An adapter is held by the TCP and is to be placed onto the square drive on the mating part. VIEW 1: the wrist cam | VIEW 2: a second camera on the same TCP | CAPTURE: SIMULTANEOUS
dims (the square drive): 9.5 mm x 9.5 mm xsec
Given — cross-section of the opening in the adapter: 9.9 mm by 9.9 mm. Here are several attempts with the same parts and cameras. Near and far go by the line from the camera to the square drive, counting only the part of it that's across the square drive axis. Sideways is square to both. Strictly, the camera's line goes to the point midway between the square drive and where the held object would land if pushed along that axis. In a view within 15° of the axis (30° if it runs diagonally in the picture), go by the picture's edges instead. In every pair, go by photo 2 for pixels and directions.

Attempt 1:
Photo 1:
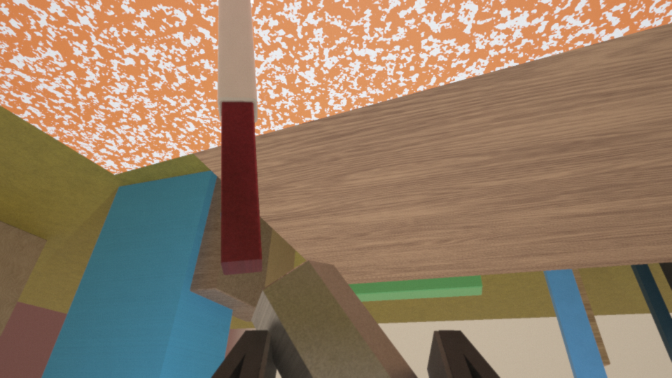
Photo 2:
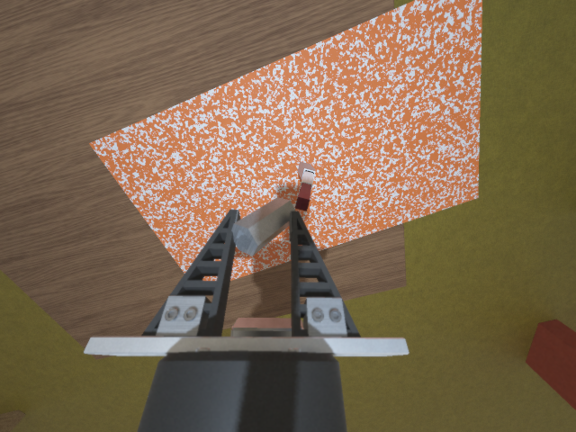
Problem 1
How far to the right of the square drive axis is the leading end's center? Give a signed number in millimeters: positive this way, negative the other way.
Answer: -10.9
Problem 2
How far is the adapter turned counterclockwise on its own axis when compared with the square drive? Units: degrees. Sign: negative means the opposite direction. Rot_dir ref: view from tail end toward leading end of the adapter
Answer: -17
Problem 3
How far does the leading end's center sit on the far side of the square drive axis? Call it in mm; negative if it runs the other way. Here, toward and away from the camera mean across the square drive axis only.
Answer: +6.1

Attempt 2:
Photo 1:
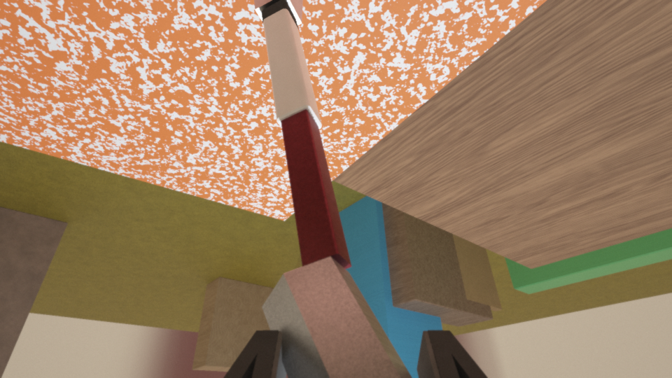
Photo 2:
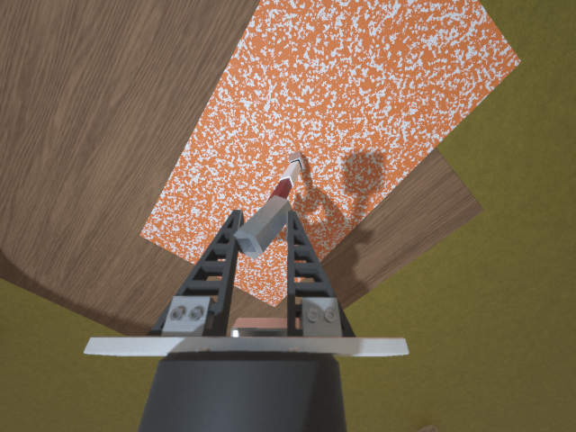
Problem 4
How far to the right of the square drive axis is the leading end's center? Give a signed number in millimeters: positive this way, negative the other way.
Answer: +5.0
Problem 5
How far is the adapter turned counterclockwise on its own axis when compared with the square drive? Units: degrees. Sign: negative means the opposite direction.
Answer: +1
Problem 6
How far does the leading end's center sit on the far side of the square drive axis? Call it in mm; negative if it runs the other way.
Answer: -2.7

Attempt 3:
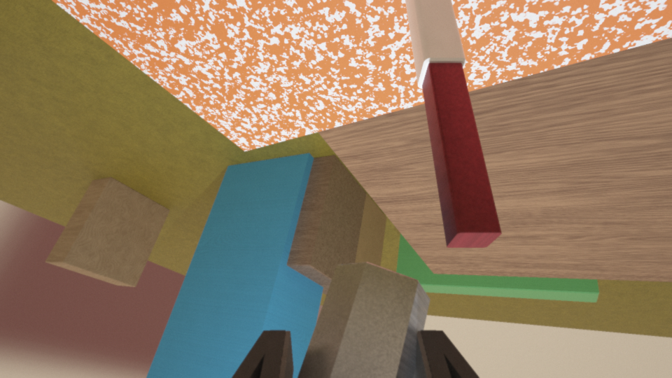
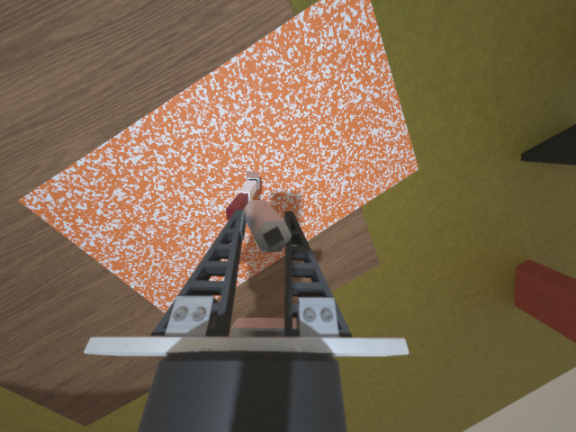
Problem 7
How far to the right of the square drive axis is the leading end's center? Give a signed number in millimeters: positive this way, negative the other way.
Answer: +15.3
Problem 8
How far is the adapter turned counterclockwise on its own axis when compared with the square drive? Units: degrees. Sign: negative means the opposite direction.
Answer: +25
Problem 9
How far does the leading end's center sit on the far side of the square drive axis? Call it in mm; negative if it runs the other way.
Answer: -13.7

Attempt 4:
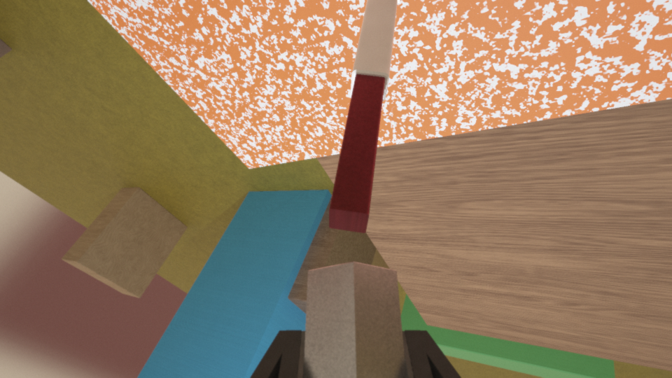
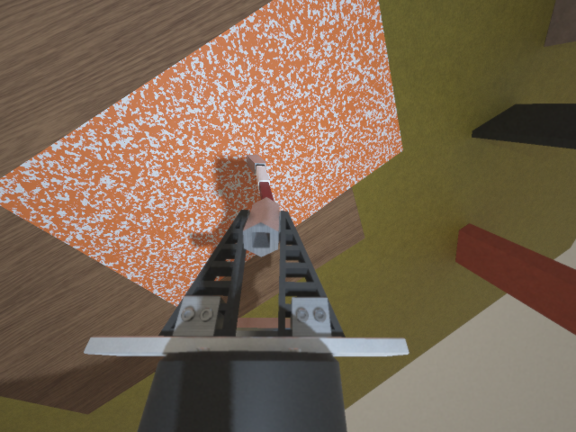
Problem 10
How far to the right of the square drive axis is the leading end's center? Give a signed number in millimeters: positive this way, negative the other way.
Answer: -2.1
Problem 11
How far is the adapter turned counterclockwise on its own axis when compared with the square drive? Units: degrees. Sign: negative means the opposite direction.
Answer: +1
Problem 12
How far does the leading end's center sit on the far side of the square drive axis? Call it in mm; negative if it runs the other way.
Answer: -3.0

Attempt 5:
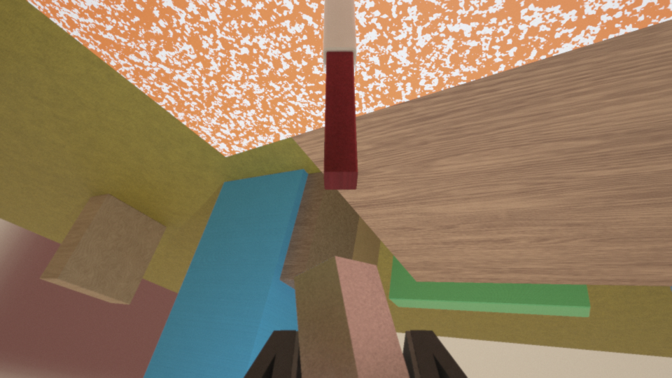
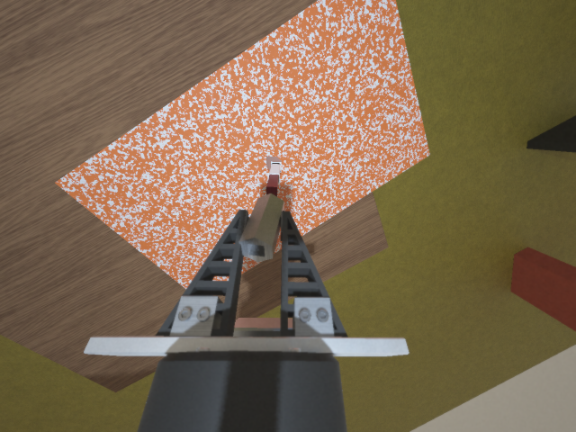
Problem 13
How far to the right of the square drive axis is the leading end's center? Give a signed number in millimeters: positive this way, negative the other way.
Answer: +1.5
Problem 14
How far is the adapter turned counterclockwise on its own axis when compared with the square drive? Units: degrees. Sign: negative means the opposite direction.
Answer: 0
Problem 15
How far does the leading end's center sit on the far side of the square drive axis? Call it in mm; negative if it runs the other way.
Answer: +0.8

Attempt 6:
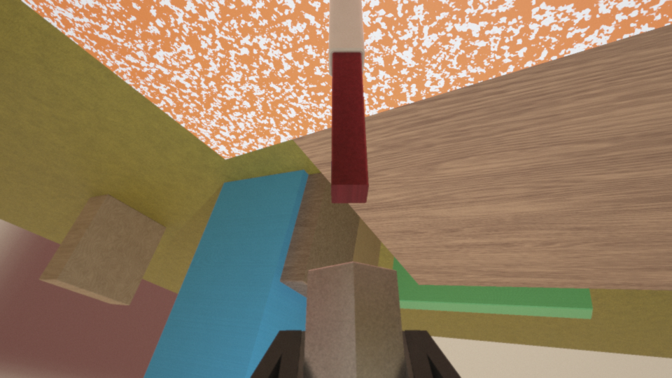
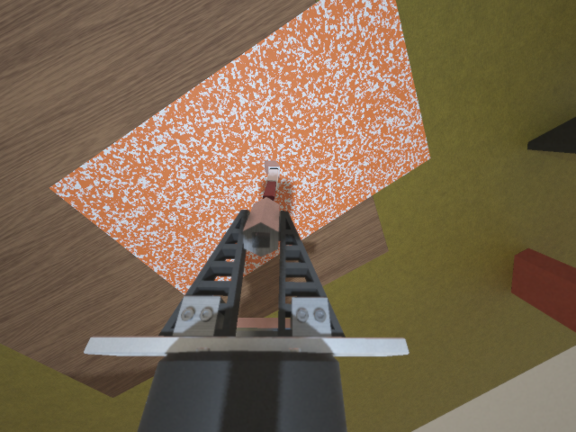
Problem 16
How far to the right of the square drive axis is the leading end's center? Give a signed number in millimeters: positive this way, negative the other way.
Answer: 0.0
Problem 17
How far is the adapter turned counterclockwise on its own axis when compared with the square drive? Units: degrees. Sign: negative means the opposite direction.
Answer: 0
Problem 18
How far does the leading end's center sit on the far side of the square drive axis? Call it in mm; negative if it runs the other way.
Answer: 0.0
